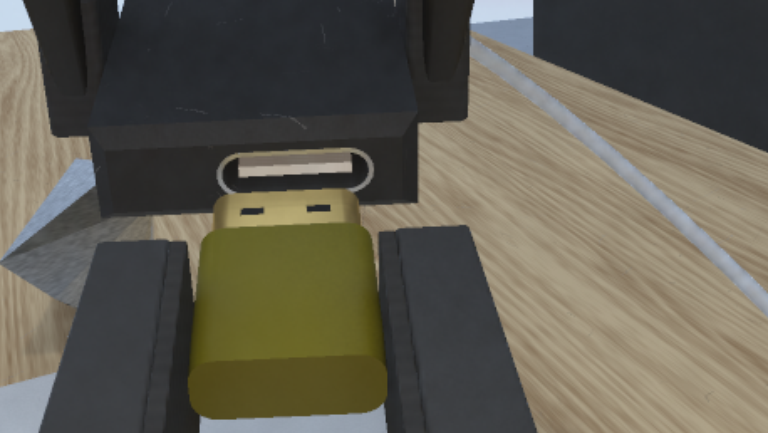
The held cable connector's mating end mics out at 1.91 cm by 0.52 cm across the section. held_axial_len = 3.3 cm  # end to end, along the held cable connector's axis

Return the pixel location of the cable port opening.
[295, 172]

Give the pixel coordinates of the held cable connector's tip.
[286, 206]

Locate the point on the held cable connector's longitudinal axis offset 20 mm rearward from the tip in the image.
[287, 306]

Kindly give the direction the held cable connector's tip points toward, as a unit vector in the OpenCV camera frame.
[-0.01, -0.46, 0.89]

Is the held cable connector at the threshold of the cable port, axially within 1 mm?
no

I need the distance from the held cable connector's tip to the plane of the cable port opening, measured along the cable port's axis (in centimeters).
0.48

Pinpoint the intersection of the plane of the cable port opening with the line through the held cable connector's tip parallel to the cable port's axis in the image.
[286, 185]

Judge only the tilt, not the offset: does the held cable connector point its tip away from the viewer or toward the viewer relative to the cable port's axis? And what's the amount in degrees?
0°

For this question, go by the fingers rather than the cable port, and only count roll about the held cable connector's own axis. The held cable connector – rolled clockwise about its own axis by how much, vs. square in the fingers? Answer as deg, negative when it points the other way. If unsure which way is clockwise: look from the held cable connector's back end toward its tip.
0

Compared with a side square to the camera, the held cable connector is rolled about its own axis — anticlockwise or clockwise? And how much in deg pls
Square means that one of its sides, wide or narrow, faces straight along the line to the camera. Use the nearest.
3° anticlockwise

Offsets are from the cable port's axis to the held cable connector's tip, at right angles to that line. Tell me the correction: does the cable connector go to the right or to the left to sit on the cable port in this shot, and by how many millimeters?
To the right, 1.3 millimeters

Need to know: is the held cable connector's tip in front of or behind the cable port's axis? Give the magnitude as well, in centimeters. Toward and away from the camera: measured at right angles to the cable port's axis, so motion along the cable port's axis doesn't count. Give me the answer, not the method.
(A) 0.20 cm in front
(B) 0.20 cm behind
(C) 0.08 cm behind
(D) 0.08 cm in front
B
